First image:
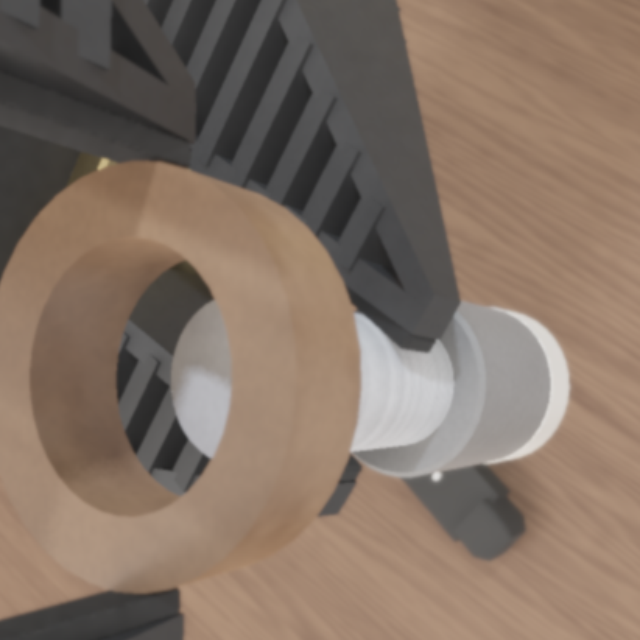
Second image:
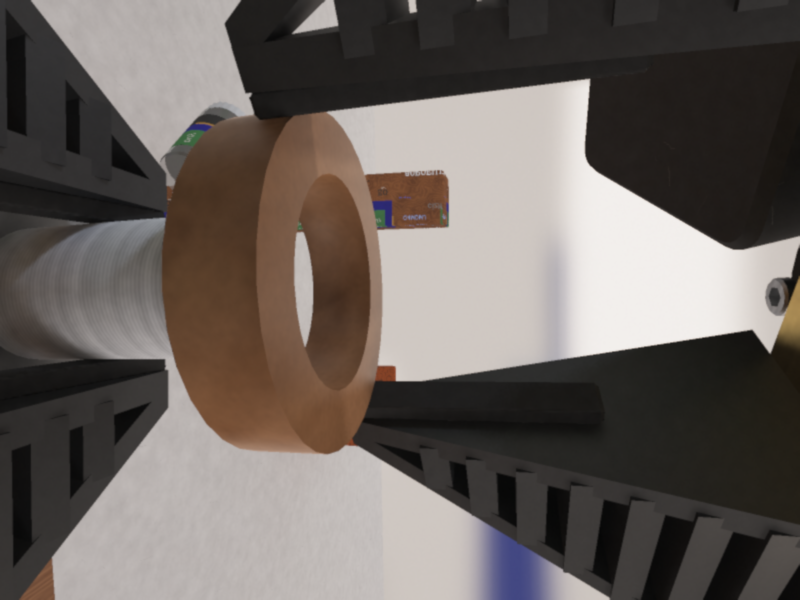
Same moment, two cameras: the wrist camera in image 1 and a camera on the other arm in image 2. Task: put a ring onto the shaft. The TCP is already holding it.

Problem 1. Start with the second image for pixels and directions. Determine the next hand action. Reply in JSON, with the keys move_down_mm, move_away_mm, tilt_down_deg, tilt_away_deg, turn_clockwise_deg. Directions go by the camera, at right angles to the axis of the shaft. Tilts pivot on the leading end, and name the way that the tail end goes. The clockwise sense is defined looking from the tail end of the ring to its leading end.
{"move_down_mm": -0.1, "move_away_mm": 0.1, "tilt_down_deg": 0, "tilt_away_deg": 0, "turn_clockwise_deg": 0}
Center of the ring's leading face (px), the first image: (204, 378)
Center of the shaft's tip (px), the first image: (234, 379)
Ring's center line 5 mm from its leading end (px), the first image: (150, 377)
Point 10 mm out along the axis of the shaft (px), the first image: (128, 376)
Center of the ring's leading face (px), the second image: (272, 285)
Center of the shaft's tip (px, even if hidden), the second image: (245, 285)
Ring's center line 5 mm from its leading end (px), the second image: (319, 283)
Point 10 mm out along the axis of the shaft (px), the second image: (338, 282)
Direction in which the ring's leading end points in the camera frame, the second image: [-0.98, 0.03, 0.22]
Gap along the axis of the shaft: 3.0 mm
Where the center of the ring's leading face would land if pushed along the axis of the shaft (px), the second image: (244, 286)
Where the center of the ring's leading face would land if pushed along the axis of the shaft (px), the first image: (233, 379)
